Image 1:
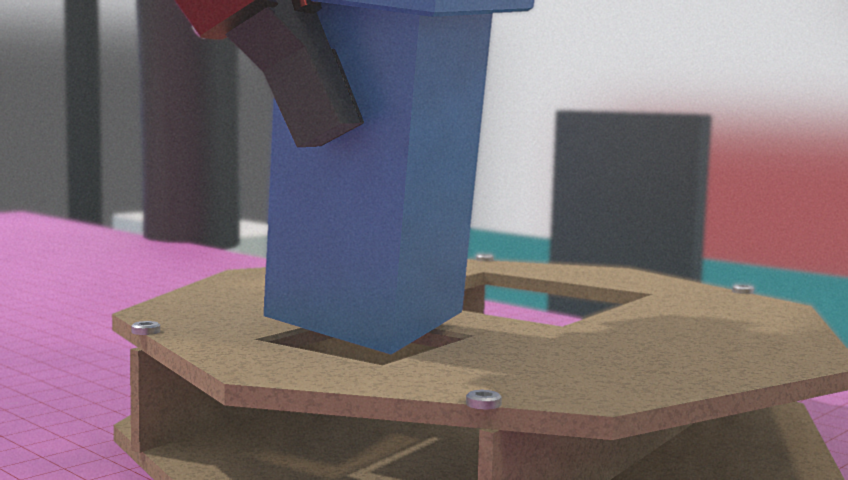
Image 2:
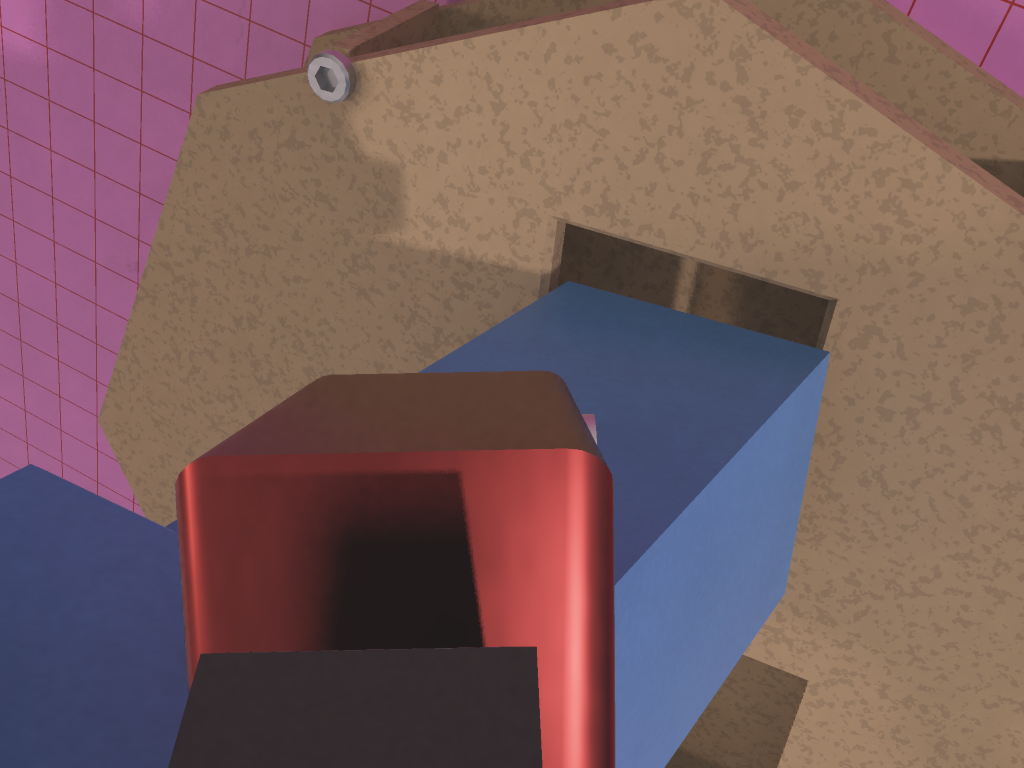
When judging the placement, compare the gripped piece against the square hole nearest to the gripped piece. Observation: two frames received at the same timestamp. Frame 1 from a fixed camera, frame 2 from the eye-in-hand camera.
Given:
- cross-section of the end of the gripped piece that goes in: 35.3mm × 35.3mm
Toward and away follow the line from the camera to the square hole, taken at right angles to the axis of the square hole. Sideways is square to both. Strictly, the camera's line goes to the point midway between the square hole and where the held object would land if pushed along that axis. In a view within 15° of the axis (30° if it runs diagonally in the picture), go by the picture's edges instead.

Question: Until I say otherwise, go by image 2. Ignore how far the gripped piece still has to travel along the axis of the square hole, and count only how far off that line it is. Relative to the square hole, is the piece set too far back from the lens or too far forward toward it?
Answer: Too far back from the lens, 3.7 mm.

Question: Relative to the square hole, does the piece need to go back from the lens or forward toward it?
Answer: Forward toward the lens, 3.7 mm.

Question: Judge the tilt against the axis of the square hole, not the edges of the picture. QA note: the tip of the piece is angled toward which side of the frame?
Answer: Right

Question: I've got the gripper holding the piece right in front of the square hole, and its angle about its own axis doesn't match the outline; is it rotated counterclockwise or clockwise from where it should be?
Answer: It's rotated 6° counterclockwise from where it should be.

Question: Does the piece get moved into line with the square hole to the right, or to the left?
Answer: left

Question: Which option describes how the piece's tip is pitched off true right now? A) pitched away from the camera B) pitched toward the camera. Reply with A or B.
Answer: A
